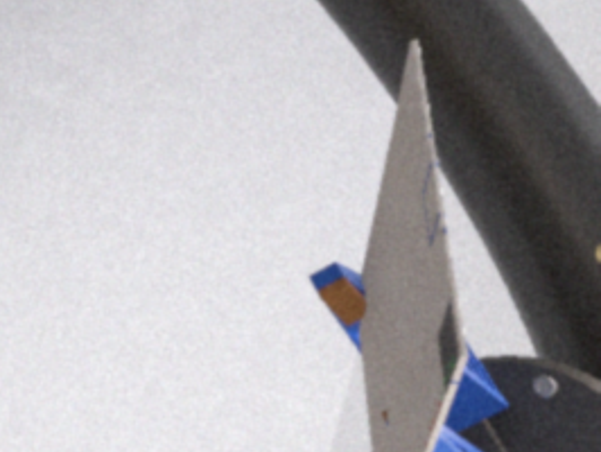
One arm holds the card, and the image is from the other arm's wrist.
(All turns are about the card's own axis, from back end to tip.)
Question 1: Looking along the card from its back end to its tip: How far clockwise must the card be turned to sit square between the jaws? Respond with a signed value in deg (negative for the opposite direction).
+19.6
